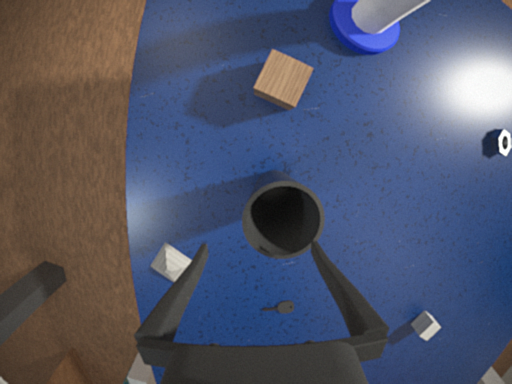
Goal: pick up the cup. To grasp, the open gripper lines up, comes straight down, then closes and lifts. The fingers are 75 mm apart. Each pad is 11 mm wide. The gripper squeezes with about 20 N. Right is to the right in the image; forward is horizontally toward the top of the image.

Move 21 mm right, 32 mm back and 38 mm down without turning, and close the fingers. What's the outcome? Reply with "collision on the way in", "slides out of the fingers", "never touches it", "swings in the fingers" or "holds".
never touches it

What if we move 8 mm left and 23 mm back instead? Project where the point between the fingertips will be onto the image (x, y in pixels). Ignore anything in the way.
(248, 275)

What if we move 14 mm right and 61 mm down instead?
(273, 219)

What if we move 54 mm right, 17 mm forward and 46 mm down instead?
(319, 206)

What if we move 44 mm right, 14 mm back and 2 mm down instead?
(316, 263)
